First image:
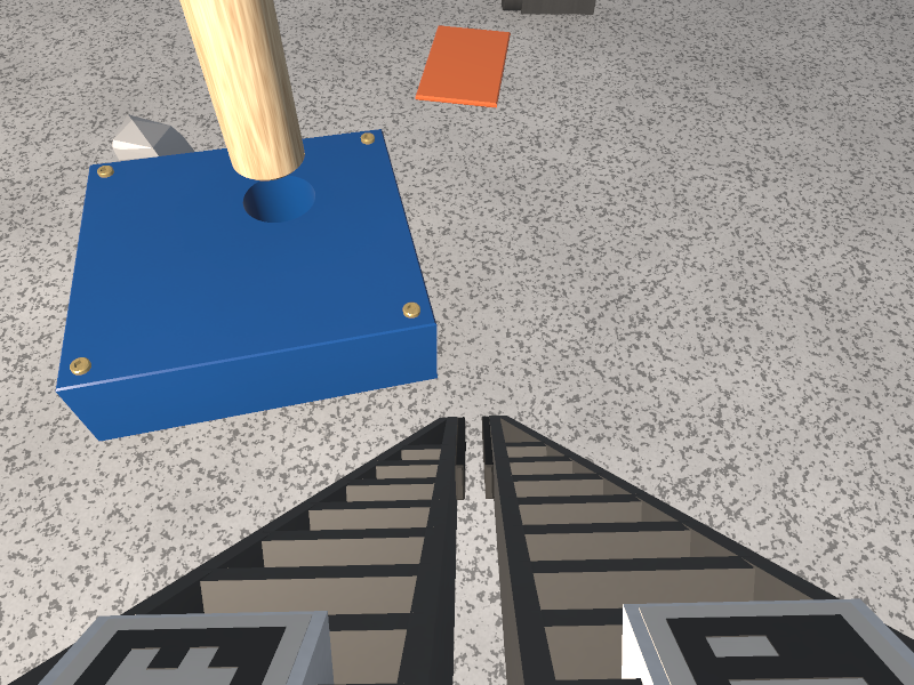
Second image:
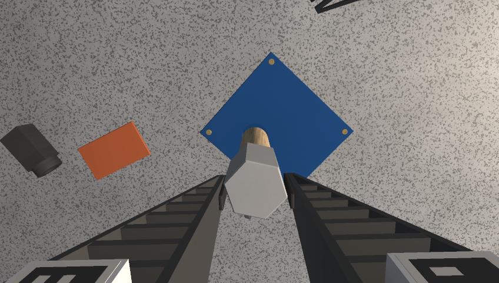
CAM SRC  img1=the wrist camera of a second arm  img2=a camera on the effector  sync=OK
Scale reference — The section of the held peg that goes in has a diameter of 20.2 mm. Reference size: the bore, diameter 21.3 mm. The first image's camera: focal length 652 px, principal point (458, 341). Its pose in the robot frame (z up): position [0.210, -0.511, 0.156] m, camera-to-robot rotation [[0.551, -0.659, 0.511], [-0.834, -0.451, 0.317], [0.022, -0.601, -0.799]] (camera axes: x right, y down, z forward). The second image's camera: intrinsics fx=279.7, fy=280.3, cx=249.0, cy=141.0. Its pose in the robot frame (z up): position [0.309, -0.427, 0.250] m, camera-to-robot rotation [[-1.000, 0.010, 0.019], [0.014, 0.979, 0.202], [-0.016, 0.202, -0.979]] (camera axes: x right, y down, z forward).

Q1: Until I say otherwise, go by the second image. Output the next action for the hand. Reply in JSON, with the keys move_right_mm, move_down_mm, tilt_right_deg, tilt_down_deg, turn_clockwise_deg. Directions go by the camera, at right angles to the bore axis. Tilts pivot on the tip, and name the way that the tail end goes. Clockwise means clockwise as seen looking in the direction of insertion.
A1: {"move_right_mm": 0.0, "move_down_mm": -0.2, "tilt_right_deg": 0, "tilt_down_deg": 0, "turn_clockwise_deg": 0}
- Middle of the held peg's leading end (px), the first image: (269, 161)
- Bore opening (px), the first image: (279, 198)
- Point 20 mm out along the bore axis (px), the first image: (265, 141)
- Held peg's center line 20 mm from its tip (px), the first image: (253, 98)
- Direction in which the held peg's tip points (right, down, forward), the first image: [-0.02, 0.60, 0.80]
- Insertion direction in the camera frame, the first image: [-0.02, 0.60, 0.80]
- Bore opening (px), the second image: (254, 136)
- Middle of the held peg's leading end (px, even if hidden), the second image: (254, 139)
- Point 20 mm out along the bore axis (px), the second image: (255, 141)
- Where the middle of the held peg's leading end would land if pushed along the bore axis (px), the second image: (254, 136)
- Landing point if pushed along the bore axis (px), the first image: (279, 197)
